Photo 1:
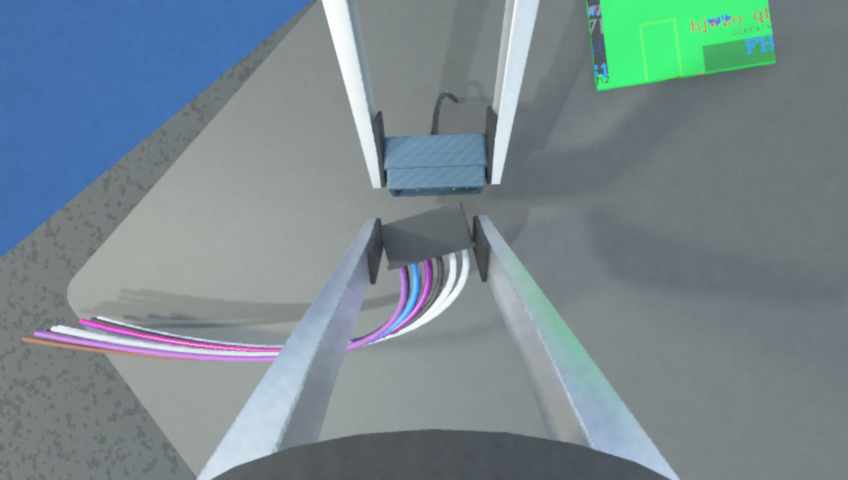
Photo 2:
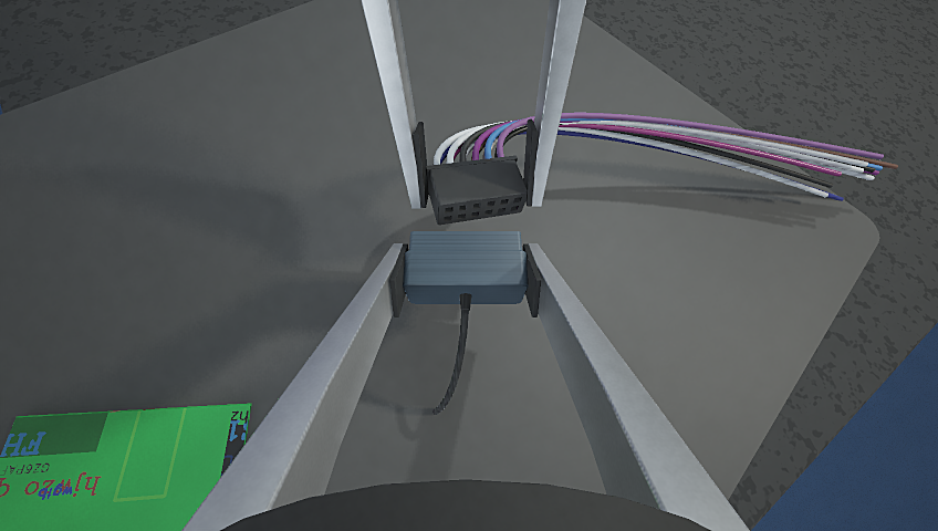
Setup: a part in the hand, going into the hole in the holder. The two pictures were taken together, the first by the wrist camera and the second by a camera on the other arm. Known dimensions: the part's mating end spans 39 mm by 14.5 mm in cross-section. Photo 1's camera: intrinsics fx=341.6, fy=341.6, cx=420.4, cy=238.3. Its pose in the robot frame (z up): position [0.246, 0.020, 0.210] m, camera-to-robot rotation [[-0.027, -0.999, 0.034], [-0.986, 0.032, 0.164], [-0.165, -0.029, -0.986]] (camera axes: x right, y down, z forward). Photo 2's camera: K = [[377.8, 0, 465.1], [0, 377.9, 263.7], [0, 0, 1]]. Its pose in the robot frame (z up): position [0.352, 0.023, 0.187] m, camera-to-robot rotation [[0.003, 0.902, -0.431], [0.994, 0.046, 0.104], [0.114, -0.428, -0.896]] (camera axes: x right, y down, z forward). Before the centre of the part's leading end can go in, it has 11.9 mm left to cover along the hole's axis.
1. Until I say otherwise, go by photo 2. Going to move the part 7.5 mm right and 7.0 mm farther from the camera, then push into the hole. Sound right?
No. That move goes the wrong way. Tilt the part's rear end 15° right and 3° closer to the camera, pivoting on its leading end. Roll it 7° clockwise, as seen from its rear end. Shift the part 7.5 mm left and 7.0 mm farther from the camera. Then push it straight in.
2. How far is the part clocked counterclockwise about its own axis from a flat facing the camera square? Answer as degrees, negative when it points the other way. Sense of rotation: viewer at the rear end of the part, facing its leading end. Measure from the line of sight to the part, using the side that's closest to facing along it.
20
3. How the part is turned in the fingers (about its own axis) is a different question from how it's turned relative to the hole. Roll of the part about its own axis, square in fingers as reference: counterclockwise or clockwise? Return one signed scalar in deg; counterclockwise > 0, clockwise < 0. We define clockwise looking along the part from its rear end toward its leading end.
9
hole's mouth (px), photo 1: [436, 191]
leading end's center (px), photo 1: [420, 214]
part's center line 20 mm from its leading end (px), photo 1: [432, 256]
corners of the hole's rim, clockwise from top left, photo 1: [393, 190], [479, 187], [475, 193], [397, 196]
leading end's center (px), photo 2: [482, 209]
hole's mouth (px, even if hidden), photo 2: [465, 242]
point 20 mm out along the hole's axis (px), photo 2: [465, 202]
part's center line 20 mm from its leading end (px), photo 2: [470, 173]
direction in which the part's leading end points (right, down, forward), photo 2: [0.25, 0.86, -0.44]
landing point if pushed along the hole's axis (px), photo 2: [483, 234]
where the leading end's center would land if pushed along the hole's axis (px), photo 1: [420, 189]
